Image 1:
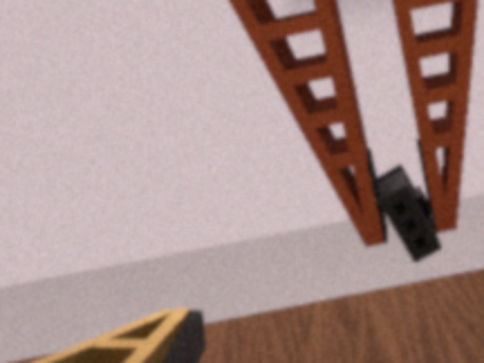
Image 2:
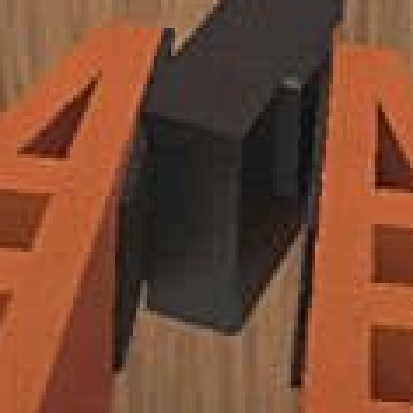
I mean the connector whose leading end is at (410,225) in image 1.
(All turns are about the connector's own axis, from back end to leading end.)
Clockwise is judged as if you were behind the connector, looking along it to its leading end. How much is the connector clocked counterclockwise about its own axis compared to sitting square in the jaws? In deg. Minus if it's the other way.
-18
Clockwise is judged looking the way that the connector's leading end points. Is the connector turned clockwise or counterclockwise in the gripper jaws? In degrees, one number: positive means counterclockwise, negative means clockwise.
-18
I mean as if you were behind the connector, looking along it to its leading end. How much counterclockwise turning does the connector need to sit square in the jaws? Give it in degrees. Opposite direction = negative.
18
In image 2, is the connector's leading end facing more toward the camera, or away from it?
Away
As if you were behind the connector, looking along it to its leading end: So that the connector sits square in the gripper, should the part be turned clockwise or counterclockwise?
Counterclockwise
